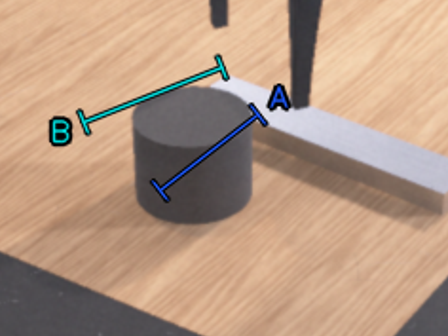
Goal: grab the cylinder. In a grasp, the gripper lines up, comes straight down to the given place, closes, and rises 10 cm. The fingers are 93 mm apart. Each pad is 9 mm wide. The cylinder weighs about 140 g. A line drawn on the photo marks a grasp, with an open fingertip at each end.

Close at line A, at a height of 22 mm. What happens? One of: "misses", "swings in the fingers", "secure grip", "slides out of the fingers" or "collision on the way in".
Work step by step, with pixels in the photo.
Open fingertips: (160, 190) and (258, 114)
Way in: clear.
The fingers overlap it by 26 mm from their tips.
Width at the pads: 63 mm
Once gripped, the pads press on it head-on.
Weight: about 140 g
Center of mass: (192, 154), 4 mm horizontally from the middle of where it's gripped
The pads can hold that.
Answer: secure grip
